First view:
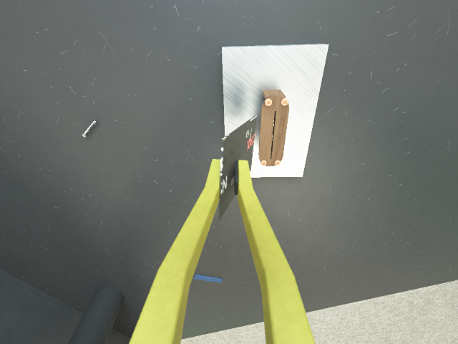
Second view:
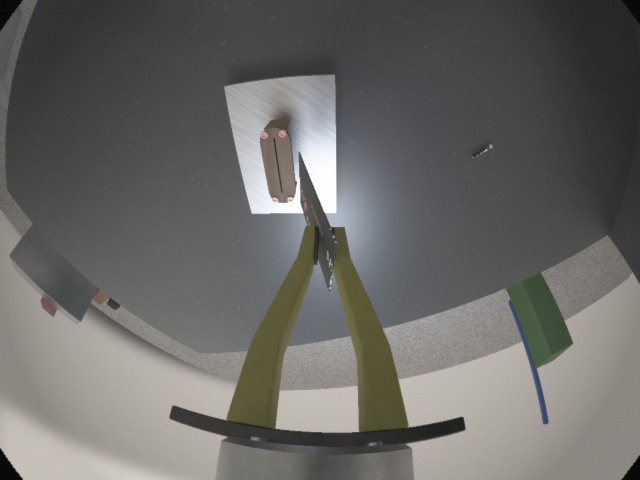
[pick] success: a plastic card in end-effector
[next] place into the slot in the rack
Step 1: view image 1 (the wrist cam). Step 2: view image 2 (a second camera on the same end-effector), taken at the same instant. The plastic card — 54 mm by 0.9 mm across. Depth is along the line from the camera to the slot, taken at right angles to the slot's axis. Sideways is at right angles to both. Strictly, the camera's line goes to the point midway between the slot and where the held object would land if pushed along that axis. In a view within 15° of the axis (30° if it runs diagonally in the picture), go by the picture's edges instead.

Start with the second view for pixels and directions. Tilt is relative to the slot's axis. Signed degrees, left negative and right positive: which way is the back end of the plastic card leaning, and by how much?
+20°
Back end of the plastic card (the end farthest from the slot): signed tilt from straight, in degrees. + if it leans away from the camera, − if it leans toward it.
2°
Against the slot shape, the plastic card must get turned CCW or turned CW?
CCW
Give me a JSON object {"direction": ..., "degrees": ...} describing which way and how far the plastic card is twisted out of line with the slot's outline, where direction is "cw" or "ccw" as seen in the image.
{"direction": "cw", "degrees": 3}
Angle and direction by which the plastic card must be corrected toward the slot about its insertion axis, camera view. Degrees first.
3° counterclockwise
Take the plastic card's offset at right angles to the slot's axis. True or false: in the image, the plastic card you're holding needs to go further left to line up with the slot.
True
